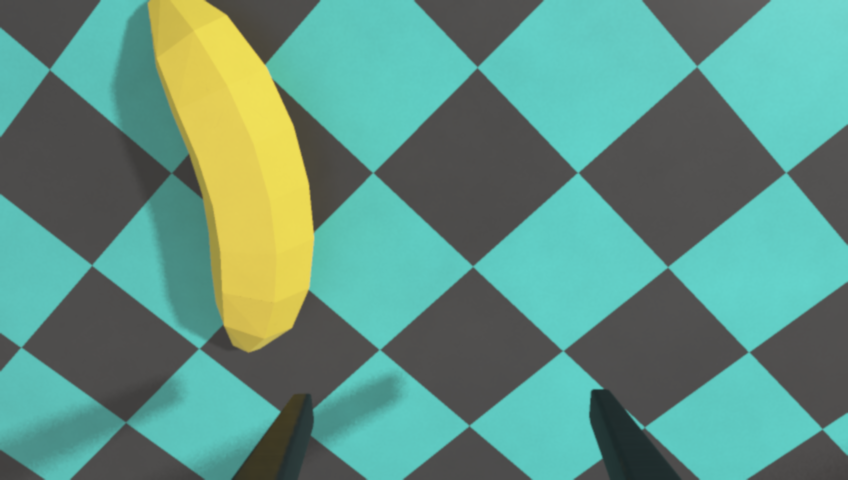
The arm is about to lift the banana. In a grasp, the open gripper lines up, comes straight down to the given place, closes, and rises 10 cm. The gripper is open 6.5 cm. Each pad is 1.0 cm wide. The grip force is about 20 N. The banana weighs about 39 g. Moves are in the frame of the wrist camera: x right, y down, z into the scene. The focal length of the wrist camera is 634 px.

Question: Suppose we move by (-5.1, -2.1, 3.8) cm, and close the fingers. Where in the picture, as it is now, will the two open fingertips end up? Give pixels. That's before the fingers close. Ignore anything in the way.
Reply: (164, 303) and (382, 299)

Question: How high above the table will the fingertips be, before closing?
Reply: 0.6 cm

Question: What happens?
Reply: It's held firmly, and lifts cleanly.
